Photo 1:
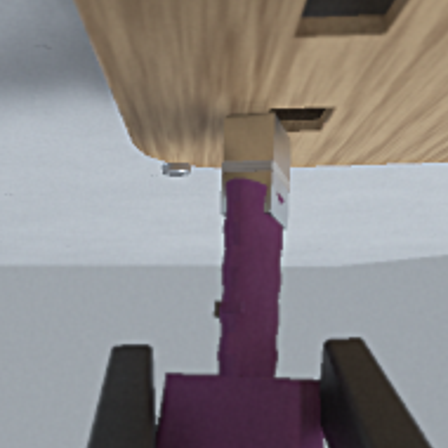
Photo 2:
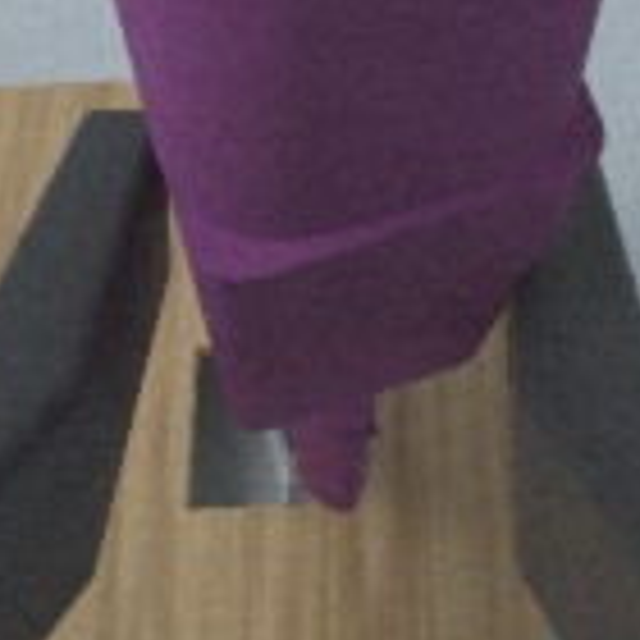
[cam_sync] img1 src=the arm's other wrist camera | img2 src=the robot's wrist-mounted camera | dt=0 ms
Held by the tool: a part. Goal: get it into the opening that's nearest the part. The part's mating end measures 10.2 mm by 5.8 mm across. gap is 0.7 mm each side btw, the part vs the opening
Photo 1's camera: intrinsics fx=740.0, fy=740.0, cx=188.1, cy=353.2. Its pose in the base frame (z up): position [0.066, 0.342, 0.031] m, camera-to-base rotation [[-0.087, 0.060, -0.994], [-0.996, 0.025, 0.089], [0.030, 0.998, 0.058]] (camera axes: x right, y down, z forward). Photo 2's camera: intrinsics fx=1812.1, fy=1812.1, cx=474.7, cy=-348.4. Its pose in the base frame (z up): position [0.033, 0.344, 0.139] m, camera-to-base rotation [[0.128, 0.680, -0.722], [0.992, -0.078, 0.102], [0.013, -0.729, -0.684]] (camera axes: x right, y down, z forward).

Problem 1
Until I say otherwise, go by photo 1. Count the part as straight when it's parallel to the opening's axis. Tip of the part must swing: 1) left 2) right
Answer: 1
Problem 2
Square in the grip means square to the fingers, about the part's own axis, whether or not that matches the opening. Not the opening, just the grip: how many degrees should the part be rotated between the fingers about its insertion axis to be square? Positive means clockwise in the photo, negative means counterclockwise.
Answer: 19.9°
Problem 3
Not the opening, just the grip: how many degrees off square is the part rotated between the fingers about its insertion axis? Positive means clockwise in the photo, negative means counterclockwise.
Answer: -19.9°
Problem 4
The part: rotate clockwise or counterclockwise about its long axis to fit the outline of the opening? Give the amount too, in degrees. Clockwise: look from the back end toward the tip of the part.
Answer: clockwise, 17.4°
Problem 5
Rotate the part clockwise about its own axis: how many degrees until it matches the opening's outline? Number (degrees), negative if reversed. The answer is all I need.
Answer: +17.4
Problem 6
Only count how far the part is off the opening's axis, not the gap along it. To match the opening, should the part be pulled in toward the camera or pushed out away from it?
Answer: Pushed out
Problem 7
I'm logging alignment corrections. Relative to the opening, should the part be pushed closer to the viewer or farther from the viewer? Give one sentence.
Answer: It should be pushed farther from the viewer.
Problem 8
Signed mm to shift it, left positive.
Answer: -4.4 mm
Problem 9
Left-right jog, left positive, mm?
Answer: -4.4 mm
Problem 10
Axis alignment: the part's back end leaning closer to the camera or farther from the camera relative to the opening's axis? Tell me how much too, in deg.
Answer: closer, 4.9°
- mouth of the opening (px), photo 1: (296, 121)
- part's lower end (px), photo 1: (259, 127)
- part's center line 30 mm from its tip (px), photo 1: (248, 378)
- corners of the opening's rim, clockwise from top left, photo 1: (271, 109), (335, 107), (319, 132), (262, 134)
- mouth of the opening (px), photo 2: (242, 422)
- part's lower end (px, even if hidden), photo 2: (305, 426)
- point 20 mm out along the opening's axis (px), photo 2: (219, 287)
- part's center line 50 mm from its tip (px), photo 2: (329, 76)
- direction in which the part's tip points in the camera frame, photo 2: [-0.09, 0.67, 0.73]
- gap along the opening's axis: 0.8 mm
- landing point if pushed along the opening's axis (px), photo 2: (305, 431)
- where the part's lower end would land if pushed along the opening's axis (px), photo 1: (259, 121)
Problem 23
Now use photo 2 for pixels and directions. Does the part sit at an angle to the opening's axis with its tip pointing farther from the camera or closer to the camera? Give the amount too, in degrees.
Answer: farther, 5.1°
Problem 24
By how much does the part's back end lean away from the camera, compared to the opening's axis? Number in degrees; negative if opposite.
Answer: -5.1
